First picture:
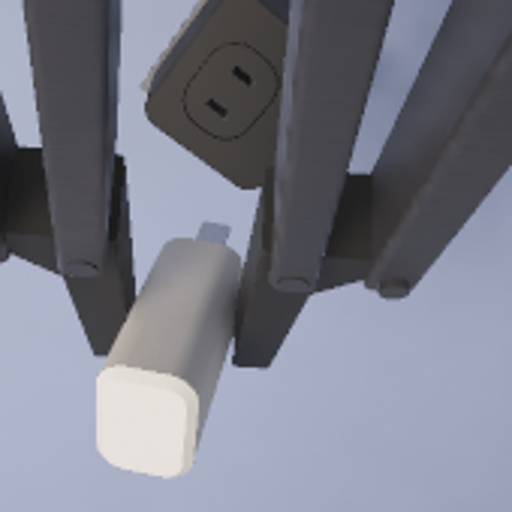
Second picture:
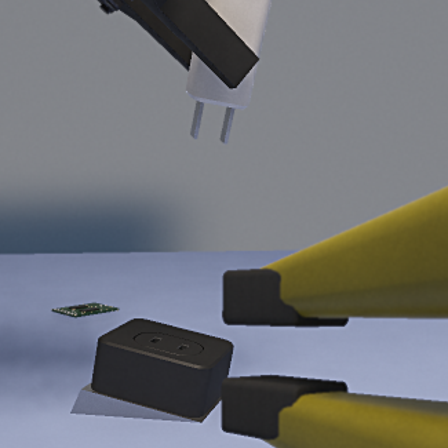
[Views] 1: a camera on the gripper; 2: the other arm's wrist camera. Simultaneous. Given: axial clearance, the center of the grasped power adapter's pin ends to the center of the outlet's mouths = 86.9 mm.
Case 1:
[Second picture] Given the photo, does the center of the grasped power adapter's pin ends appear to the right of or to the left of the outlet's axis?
right
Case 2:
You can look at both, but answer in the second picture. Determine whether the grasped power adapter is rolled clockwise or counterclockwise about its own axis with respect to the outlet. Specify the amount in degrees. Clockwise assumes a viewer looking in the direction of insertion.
counterclockwise, 33.1°
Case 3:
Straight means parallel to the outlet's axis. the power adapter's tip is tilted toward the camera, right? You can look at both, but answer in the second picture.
no
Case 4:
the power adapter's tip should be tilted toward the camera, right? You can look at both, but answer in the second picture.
yes
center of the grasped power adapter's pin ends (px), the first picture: x=214, y=250
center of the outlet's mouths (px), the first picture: x=230, y=93
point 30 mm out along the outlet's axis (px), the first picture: x=226, y=135
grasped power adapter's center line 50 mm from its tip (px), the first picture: x=160, y=388
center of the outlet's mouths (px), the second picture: x=169, y=343
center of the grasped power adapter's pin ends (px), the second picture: x=208, y=140
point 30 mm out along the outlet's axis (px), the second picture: x=180, y=276
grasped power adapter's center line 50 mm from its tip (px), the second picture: x=235, y=9
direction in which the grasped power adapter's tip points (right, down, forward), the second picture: [-0.22, 0.90, 0.37]
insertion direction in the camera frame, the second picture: [-0.19, 0.95, 0.24]
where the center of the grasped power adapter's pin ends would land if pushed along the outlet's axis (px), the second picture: x=172, y=343
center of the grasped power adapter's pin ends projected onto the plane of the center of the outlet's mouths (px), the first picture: x=229, y=98
